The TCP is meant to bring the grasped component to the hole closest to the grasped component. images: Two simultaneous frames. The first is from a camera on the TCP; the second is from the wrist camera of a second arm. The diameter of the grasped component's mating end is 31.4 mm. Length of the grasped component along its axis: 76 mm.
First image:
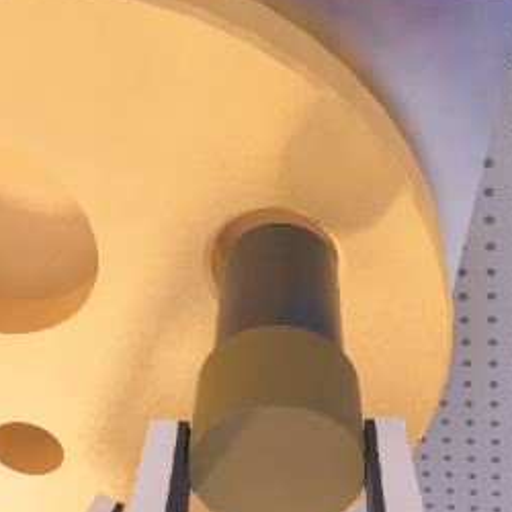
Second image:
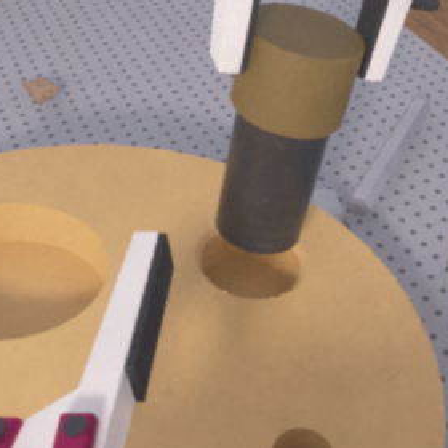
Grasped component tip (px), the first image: (280,275)
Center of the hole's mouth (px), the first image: (274,270)
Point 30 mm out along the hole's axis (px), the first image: (267,333)
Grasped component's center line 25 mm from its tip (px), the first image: (279,328)
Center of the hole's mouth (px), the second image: (251,258)
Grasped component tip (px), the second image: (258,225)
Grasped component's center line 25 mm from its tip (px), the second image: (271,169)
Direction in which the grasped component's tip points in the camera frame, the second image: [-0.25, 0.75, 0.61]
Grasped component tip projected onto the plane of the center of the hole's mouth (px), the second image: (254,247)
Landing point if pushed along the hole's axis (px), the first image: (282,253)

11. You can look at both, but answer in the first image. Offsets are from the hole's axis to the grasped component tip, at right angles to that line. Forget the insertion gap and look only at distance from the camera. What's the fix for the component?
Move it away from the camera.

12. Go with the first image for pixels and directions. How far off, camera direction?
5.7 mm too close to the camera.

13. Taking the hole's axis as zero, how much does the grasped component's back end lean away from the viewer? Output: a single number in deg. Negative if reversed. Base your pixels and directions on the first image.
-1

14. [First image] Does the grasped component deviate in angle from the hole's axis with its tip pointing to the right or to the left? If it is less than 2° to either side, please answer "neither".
Left

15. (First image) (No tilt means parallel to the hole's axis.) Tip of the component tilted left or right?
Left
